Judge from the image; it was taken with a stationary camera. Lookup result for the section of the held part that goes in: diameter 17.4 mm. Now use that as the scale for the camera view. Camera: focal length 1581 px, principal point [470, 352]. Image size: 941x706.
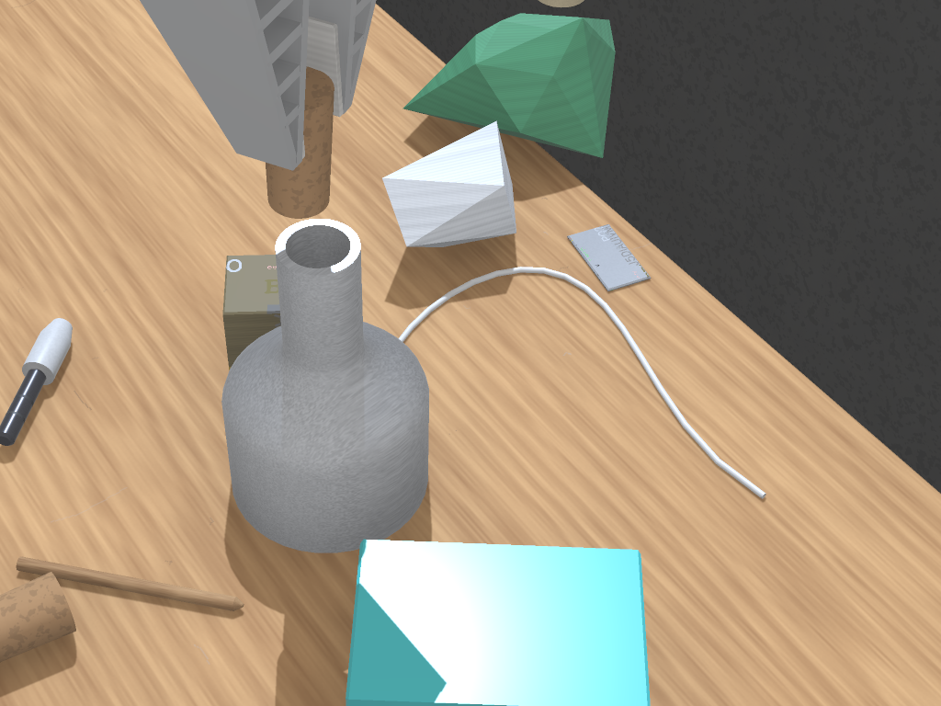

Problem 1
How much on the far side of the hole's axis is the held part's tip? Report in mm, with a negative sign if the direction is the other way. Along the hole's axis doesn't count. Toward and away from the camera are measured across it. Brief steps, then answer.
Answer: Tip at [298, 198], hole at [318, 246]
Gap along the axis ≈ 15.3 mm
Pushed straight in, it lands at [301, 241]
Its miss has a component of 5.9 px to the far side
Scale that way ≈ 2.43 px/mm
Offset = 5.9 / 2.43 = 2.4 mm
Final answer: 2.4
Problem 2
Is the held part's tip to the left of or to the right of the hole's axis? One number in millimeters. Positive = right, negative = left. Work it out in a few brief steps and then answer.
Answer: Tip at [298, 198], hole at [318, 246]
Gap along the axis ≈ 15.3 mm
Pushed straight in, it lands at [301, 241]
Its miss has a component of 16.2 px left
Scale that way ≈ 3.68 px/mm
Offset = 16.2 / 3.68 = 4.4 mm
Final answer: -4.4
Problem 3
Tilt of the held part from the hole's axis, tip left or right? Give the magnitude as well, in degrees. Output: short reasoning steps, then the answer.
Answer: Tip at [298, 198]
10 mm back along its center line: [298, 169]
If it were straight, that would be at [296, 168]
The difference has a component of 1.5 px right
At about 3.84 px/mm, that's 1.5 / 3.84 = 0.4 mm
Its tail end leans asin(0.4 / 10) = 2° that way, so its tip points left
Final answer: 2° left
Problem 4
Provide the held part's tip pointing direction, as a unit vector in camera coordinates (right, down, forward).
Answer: [-0.07, 0.69, 0.72]
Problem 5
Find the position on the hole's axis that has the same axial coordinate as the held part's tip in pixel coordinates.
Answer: [315, 203]
